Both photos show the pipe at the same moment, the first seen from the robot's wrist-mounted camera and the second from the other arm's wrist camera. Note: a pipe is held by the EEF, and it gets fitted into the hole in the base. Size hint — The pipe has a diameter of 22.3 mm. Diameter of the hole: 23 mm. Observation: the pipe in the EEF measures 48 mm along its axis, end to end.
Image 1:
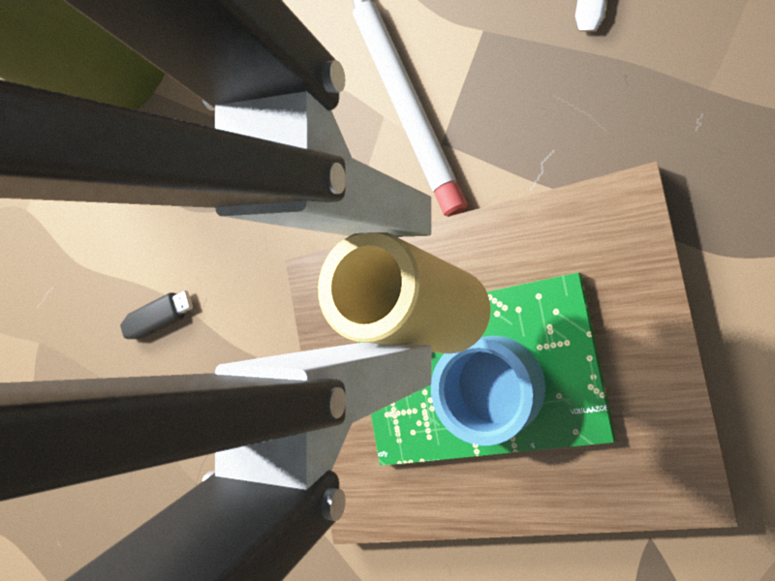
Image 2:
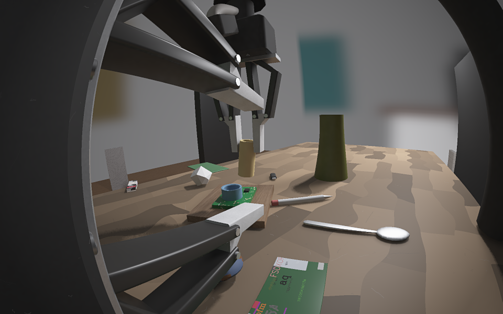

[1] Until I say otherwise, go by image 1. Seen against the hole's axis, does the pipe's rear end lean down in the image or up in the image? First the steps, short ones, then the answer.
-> Tip at (449, 310)
30 mm back along its center line: (402, 296)
If it were straight, that would be at (400, 314)
The difference has a component of 17.3 px up in the image
At about 4.53 px/mm, that's 17.3 / 4.53 = 3.8 mm
Its rear end leans asin(3.8 / 30) = 7° that way, so its tip points down in the image
=> Up
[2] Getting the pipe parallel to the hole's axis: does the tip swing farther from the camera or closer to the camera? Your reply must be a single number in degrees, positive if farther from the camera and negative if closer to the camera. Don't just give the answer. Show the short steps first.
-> Tip at (449, 310)
30 mm back along its center line: (402, 296)
If it were straight, that would be at (400, 314)
The difference has a component of 5.4 px closer to the camera
At about 4.16 px/mm, that's 5.4 / 4.16 = 1.3 mm
Its rear end leans asin(1.3 / 30) = 2° that way, so its tip points farther from the camera
=> -2
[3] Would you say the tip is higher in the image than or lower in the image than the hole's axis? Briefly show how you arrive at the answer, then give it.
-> Tip at (449, 310), hole at (480, 392)
Gap along the axis ≈ 19.8 mm
Pushed straight in, it lands at (473, 309)
Its miss has a component of 82.2 px up in the image
Scale that way ≈ 3.52 px/mm
Offset = 82.2 / 3.52 = 23.4 mm
=> Higher
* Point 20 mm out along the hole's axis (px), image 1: (455, 402)
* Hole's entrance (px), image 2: (231, 187)
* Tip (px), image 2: (245, 174)
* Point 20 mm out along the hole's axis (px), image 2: (230, 173)
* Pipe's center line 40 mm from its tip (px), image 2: (247, 146)
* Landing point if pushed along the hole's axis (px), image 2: (246, 188)
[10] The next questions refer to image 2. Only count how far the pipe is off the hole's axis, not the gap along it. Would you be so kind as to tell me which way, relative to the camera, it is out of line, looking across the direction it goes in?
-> Toward the camera
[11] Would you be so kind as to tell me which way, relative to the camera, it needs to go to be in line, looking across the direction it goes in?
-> Away from the camera
